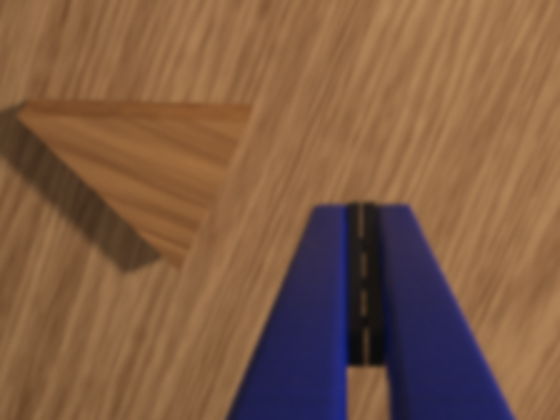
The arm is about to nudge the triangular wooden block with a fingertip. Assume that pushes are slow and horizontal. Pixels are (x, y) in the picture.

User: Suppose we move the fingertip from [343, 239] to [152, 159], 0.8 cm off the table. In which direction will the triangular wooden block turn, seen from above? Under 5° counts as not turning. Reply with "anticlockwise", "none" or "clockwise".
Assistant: none
